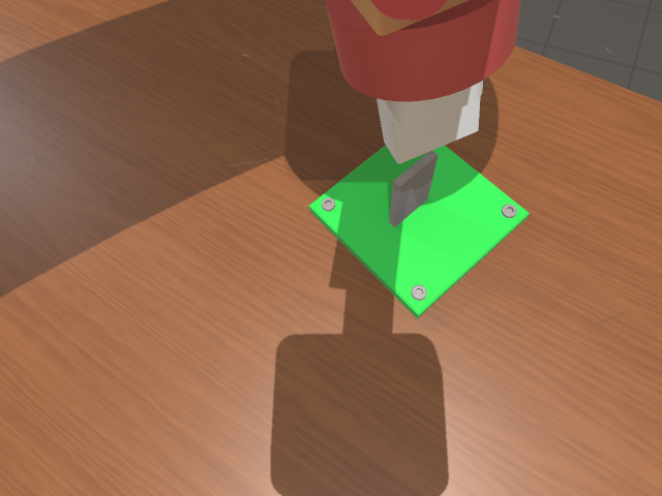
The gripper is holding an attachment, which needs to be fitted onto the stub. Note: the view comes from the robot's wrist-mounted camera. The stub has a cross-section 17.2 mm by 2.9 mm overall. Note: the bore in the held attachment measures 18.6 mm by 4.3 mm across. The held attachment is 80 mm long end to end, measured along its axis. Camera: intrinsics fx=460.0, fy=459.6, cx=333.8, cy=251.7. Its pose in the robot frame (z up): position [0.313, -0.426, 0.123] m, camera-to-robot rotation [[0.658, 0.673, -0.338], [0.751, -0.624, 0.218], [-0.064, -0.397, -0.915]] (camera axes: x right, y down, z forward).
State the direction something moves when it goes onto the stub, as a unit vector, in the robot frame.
[0.00, 0.00, -1.00]
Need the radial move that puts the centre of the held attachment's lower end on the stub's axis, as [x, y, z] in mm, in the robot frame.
[0.1, -4.5, 0.0]
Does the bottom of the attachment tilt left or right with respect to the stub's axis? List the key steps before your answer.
Bottom at [430, 136]
30 mm back along its center line: [425, 45]
If it were straight, that would be at [446, 56]
The difference has a component of 23.0 px left
At about 4.21 px/mm, that's 23.0 / 4.21 = 5.5 mm
Its upper end leans asin(5.5 / 30) = 11° that way, so its bottom points right
Answer: right
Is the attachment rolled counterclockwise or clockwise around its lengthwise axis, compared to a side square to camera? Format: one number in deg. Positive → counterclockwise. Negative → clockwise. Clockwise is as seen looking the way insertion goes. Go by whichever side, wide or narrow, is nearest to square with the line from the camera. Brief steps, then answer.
Across its bottom, its midline runs from [390, 153] to [469, 119]
Square to the camera, that would run from [387, 140] to [475, 131]
So it's rolled about 24° counterclockwise
Answer: 24
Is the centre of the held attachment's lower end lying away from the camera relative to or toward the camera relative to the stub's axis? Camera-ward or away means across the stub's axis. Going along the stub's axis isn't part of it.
away
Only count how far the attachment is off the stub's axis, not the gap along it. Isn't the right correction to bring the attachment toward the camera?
Yes
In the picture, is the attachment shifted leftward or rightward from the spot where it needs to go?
It's shifted rightward.
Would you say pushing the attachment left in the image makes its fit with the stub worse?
No
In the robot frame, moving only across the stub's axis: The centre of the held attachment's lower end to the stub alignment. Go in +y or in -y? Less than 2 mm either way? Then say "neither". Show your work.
Move right ≈ -2.5 mm, along [0.81, 0.58, 0.00]
Move away from the camera ≈ -3.7 mm, along [-0.58, 0.81, 0.00]
y: -2.5 × 0.58 + -3.7 × 0.81 = -4.4 mm
Answer: -y
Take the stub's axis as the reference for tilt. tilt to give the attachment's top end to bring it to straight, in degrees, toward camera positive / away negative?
+7°
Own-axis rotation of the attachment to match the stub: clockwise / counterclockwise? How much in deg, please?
counterclockwise, 20 deg
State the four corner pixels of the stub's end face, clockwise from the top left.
[393, 180], [431, 149], [438, 154], [399, 186]
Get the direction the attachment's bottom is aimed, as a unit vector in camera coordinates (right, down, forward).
[0.21, 0.53, 0.82]
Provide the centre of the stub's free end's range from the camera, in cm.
15.1 cm
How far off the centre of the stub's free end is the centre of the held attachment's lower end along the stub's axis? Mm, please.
11.8 mm
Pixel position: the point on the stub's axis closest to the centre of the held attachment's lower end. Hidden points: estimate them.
[420, 145]
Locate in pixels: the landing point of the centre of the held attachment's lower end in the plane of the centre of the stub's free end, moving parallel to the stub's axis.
[425, 159]
